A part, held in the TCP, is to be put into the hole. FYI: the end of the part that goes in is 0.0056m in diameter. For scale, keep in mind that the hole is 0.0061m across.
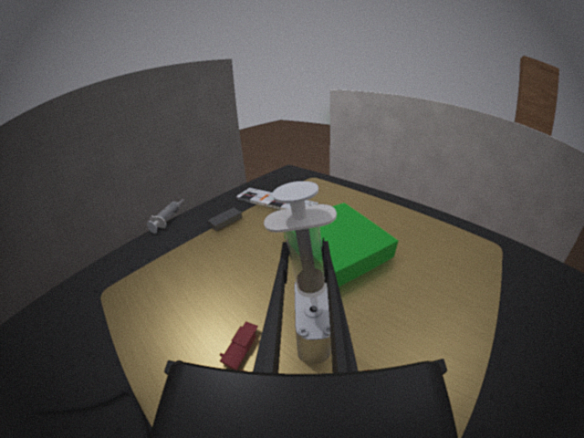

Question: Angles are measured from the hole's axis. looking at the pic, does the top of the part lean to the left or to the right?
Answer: left

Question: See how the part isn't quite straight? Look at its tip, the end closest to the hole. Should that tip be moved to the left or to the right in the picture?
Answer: Left

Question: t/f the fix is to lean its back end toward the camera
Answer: true

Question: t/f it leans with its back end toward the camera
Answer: false

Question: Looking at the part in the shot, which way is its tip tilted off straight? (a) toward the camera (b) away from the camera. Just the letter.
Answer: a

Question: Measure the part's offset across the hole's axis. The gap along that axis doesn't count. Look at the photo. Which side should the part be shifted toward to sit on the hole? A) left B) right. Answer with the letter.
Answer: A

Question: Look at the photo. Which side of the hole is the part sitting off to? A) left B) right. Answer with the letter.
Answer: B

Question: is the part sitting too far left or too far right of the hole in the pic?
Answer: too far right
